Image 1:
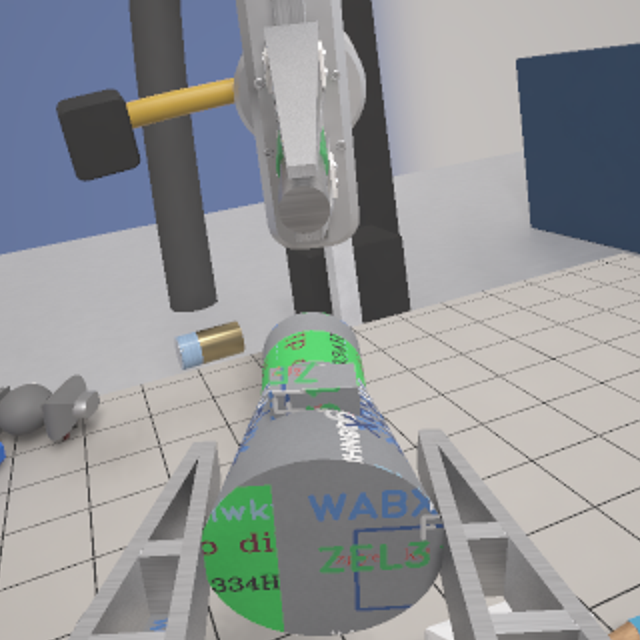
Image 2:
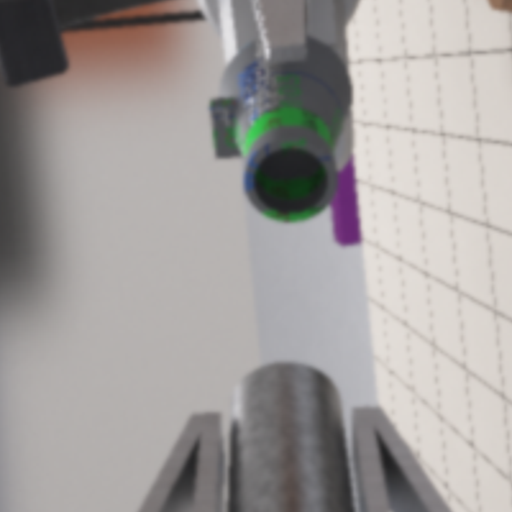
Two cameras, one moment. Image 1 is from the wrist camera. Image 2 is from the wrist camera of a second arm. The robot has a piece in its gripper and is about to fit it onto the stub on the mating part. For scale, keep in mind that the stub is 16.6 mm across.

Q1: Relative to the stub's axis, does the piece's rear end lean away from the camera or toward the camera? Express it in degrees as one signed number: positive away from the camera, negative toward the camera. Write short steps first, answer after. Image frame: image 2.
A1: Leading end at [290, 181]
50 mm back along its center line: [286, 97]
If it were straight, that would be at [283, 96]
The difference has a component of 1.2 px away from the camera
At about 3.31 px/mm, that's 1.2 / 3.31 = 0.4 mm
Its rear end leans asin(0.4 / 50) = 0° that way
Answer: 0
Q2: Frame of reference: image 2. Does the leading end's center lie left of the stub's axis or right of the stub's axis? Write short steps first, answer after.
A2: Leading end at [290, 181], stub at [286, 406]
Gap along the axis ≈ 70.1 mm
Pushed straight on, it lands at [308, 405]
Its miss has a component of 22.6 px right
Scale that way ≈ 6.72 px/mm
Offset = 22.6 / 6.72 = 3.4 mm
Answer: right
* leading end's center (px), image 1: [311, 352]
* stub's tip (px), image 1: [304, 210]
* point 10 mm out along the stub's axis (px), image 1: [305, 223]
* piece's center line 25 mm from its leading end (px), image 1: [316, 433]
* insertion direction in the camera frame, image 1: [-0.01, -0.37, 0.93]
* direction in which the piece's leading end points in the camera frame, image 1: [-0.02, -0.38, 0.93]
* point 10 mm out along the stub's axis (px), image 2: [284, 361]
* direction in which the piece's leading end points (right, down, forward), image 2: [-0.01, 0.36, -0.93]
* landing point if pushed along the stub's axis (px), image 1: [305, 219]
